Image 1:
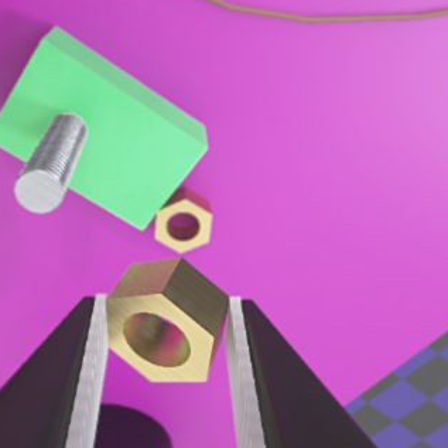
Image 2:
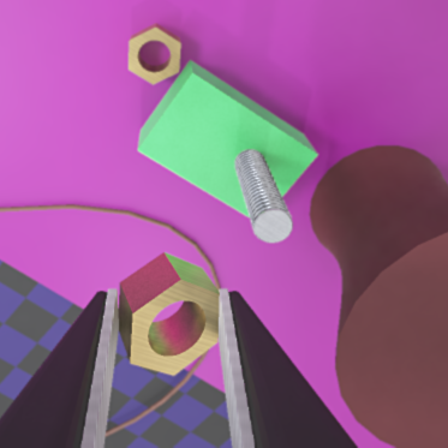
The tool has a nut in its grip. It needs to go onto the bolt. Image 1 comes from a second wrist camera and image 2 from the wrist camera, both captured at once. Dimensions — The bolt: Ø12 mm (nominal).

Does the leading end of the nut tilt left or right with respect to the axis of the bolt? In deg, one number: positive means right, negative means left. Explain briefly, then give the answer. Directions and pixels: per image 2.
Leading end at (160, 296)
10 mm back along its center line: (177, 327)
If it were straight, that would be at (159, 333)
The difference has a component of 17.8 px right
At about 4.94 px/mm, that's 17.8 / 4.94 = 3.6 mm
Its rear end leans asin(3.6 / 10) = 21° that way, so its leading end points left
=> -21
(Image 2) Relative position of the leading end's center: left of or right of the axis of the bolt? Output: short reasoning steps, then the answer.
Leading end at (160, 296), bolt at (273, 226)
Gap along the axis ≈ 32.6 mm
Pushed straight on, it lands at (162, 212)
Its miss has a component of 106.8 px left
Scale that way ≈ 3.42 px/mm
Offset = 106.8 / 3.42 = 31.2 mm
=> left
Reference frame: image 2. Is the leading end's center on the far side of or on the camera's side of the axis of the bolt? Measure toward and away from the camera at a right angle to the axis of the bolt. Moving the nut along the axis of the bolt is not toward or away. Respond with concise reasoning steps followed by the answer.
Image 2: leading end at (160, 296), bolt at (273, 226)
Image 1: leading end at (176, 301), bolt at (38, 192)
Let g be the gap along the axis, d the offset away from image 2's camera, and s the offset to the right in image 2
s ≈ -31.3 mm
In image 2 it looks 6.4 mm out along the axis: 0.6 g + 0.79 d + 0.15 s = 6.4
In image 1 it looks 7.5 mm out along the axis: 0.52 g - 0.67 d + 0.53 s = 7.5
Solving: g = 32.6 mm, d = -10.7 mm
=> camera's side
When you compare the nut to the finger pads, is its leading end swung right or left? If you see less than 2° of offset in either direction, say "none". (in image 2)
left
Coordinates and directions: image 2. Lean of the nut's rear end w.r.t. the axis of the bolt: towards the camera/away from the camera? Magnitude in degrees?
towards, 1°
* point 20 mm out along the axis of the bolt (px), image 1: (15, 238)
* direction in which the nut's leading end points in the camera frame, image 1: [0.36, -0.49, 0.80]
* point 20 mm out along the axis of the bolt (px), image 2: (291, 274)
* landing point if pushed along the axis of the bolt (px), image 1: (176, 213)
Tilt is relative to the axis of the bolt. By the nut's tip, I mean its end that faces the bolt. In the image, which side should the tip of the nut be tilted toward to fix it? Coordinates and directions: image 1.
Left
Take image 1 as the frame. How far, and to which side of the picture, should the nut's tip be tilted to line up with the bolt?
19° to the left
